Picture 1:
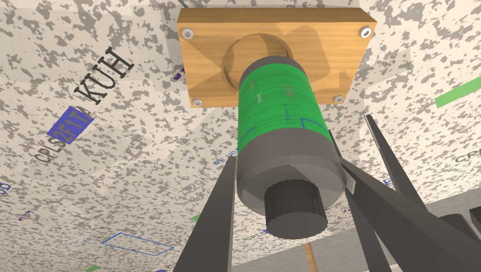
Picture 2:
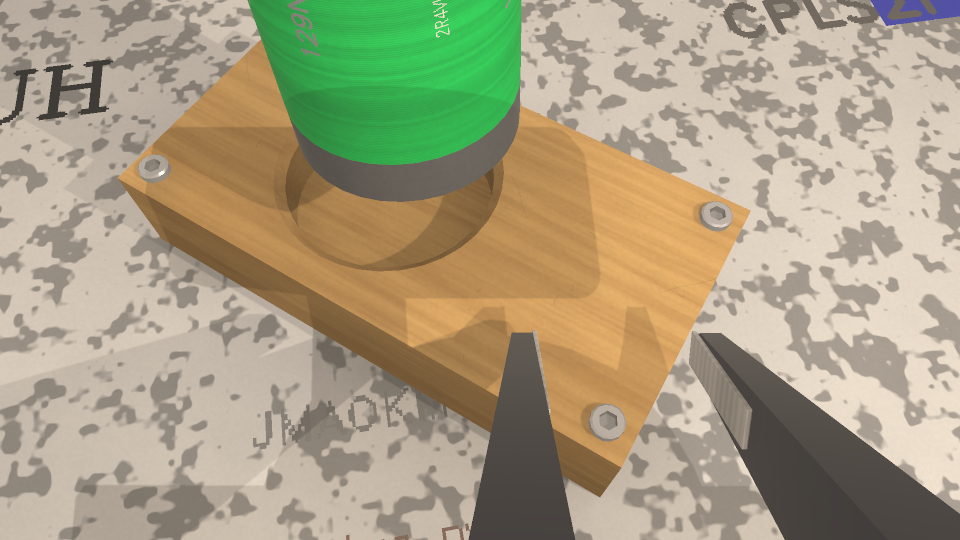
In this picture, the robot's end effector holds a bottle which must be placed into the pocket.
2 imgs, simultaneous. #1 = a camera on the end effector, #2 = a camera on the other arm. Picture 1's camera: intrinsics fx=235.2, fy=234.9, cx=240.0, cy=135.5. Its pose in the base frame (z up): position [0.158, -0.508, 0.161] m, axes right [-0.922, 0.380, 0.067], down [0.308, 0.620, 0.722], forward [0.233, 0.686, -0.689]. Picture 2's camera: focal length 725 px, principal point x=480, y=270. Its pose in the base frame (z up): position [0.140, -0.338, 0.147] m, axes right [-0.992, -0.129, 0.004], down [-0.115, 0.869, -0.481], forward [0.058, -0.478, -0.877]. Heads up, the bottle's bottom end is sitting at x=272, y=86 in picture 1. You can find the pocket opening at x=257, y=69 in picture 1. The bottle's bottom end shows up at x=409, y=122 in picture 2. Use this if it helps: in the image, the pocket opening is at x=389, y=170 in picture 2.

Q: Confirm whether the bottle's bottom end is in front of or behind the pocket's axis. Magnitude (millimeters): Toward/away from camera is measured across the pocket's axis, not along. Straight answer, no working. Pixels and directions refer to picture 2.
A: 4.3 mm in front

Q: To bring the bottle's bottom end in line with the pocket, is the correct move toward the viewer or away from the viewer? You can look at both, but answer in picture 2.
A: Away

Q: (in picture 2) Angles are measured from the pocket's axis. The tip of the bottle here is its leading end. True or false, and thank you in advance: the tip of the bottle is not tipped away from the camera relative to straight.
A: True

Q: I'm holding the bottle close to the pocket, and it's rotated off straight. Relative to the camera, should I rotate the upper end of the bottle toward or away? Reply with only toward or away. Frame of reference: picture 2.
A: toward

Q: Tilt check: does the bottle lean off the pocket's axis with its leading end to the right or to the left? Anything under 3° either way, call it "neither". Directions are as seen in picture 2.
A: neither
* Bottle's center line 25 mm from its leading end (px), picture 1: x=276, y=111
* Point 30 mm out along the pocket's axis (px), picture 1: x=263, y=97
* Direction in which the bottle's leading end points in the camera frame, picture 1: [0.01, -0.69, 0.72]
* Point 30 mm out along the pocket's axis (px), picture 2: x=370, y=65
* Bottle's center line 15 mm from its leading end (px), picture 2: x=398, y=57
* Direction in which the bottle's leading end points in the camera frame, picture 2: [0.04, 0.55, 0.84]
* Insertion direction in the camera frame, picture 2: [0.00, 0.48, 0.88]
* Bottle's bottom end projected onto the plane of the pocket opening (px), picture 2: x=417, y=183
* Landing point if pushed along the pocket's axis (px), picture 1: x=267, y=69
